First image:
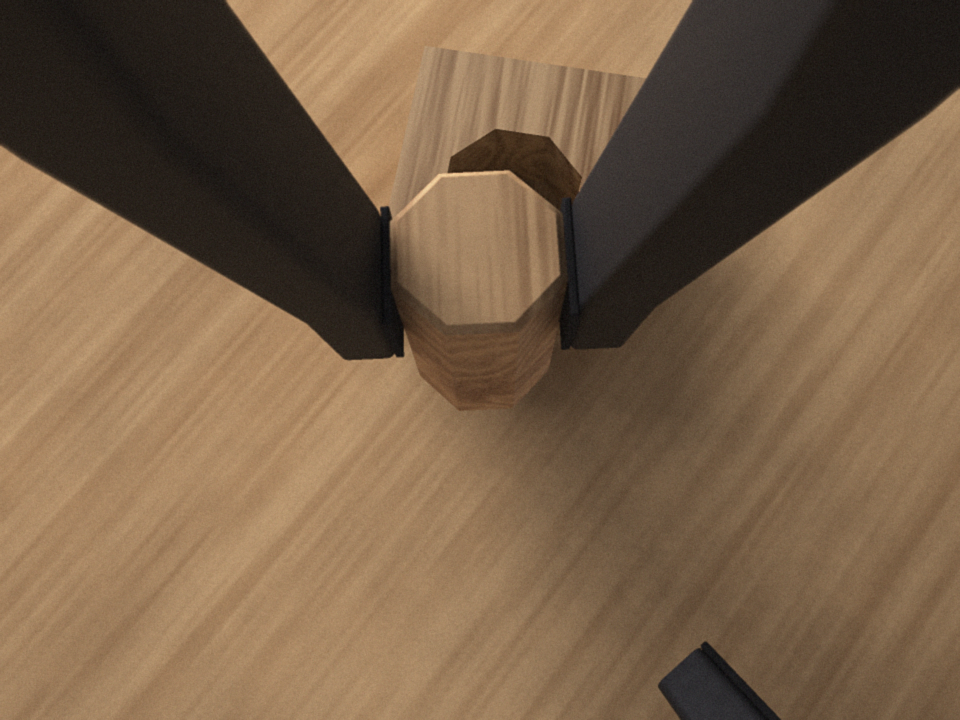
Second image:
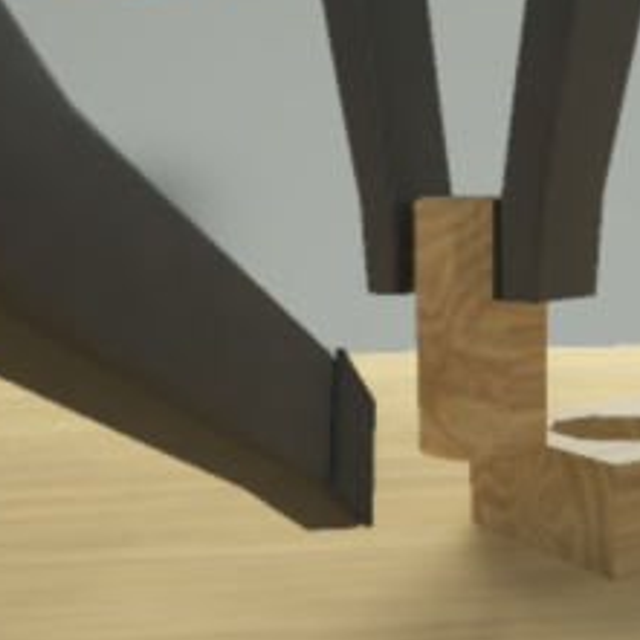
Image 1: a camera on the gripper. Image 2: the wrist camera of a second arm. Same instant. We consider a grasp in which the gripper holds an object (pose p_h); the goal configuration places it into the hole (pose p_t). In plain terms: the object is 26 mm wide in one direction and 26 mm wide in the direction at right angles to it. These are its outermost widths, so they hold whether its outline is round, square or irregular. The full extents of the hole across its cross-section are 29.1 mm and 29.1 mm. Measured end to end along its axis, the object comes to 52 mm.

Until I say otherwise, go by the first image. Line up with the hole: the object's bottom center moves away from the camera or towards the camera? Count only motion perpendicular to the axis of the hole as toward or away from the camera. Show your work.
The first image: bottom at (483, 349), hole at (511, 191)
The second image: bottom at (482, 448), hole at (613, 427)
Let g be the gap along the axis, d the offset away from the first image's camera, and s the offset to the right in the first image
s ≈ -5.3 mm
In the first image it looks -32.0 mm out along the axis: 0.45 g + 0.89 d + 0.03 s = -32.0
In the second image it looks -4.6 mm out along the axis: 0.98 g + 0.16 d - 0.13 s = -4.6
Solving: g = 0.5 mm, d = -36.0 mm
Answer: Away

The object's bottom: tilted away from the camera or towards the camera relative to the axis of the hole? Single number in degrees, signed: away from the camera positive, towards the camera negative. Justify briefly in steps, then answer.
If it were straight, the object would be seen about 16° from end-on
It's seen about 17° from end-on
Its top leans 17 - 16 = 1° away from the camera, so its bottom points towards the camera
Answer: -1
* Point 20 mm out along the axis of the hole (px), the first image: (513, 144)
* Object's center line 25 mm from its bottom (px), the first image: (480, 308)
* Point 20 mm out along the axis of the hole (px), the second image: (614, 340)
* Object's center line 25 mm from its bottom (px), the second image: (481, 328)
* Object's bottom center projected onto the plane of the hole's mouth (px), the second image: (482, 449)
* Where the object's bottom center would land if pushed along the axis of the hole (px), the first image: (483, 349)
